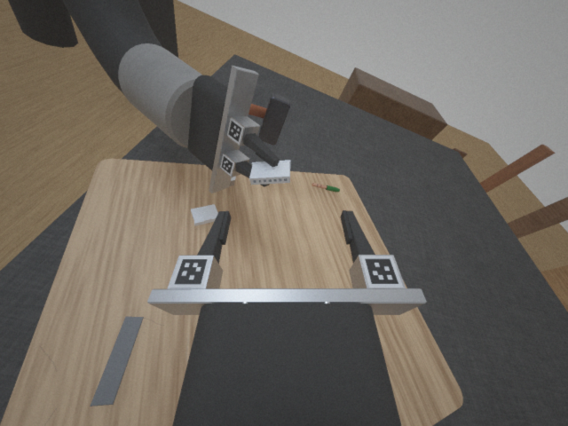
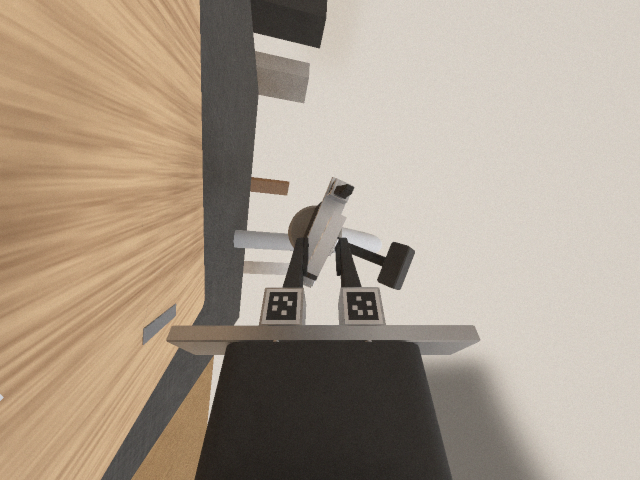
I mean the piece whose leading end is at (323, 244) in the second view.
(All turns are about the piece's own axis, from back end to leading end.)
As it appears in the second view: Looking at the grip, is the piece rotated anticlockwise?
No
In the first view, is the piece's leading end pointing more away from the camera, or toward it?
Toward
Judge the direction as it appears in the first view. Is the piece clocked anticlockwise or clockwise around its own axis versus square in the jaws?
Anticlockwise
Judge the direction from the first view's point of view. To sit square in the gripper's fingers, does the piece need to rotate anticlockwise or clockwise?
Clockwise
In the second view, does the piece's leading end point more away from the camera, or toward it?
Away
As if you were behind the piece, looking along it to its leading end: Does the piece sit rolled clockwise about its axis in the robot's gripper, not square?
Yes
